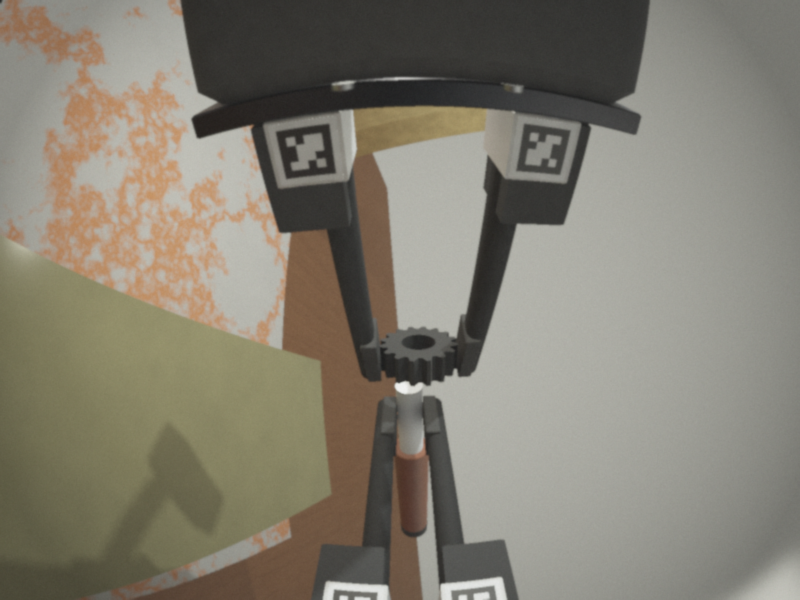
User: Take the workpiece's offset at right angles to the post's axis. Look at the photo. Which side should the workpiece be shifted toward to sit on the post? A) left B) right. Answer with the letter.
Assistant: A
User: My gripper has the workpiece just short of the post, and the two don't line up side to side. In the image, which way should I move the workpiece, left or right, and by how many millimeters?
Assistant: Left, 5 mm
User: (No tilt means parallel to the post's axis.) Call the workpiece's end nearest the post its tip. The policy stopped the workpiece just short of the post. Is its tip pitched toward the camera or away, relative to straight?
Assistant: Its tip is pitched toward the camera.
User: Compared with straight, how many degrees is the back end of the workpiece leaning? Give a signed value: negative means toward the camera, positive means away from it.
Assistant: +3°
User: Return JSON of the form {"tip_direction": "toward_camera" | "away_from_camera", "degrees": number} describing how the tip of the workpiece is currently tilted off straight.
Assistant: {"tip_direction": "toward_camera", "degrees": 3}
